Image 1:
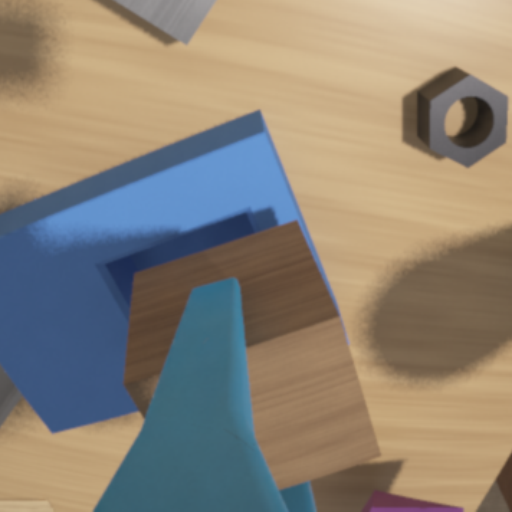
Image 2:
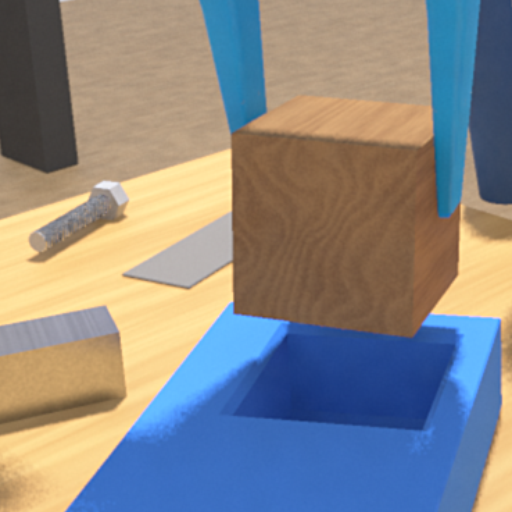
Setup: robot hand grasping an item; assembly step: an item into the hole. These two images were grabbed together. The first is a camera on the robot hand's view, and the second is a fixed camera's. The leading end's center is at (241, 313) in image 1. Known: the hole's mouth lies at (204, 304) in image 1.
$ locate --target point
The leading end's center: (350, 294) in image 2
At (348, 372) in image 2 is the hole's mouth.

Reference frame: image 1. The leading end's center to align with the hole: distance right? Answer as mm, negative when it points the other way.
-10.7

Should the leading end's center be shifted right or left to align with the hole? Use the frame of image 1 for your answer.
Left

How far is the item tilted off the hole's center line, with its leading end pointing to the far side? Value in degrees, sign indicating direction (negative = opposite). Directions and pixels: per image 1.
-1

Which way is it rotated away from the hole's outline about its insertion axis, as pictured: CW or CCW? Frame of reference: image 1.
CW

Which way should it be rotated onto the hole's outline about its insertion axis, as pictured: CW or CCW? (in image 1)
CCW

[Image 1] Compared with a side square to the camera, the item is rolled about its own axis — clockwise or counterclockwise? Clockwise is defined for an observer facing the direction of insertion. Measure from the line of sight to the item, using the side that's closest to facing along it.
Counterclockwise

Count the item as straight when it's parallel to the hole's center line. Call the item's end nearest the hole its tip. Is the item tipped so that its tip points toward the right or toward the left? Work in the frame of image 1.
Its tip points toward the left.

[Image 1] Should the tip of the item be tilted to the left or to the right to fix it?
The tip should be tilted to the right.

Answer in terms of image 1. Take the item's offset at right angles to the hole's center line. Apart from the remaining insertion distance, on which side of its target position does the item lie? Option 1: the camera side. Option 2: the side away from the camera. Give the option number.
1

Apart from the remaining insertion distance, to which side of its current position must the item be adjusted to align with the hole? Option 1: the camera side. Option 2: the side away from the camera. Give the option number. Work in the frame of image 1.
2
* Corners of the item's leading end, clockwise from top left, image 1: (134, 272), (297, 218), (337, 347), (194, 393)
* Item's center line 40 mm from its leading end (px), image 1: (261, 414)
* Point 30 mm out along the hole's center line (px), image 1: (200, 366)
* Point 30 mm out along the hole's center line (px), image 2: (342, 257)
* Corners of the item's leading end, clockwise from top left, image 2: (233, 314), (298, 256), (458, 275), (412, 338)
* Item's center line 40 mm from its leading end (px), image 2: (352, 137)
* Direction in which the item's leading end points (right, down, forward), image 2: [-0.02, 0.97, 0.25]
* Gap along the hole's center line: 14.9 mm
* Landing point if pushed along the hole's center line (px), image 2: (353, 348)
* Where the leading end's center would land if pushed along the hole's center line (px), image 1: (240, 286)

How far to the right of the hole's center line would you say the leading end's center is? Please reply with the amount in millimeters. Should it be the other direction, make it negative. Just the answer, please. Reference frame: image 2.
1.6
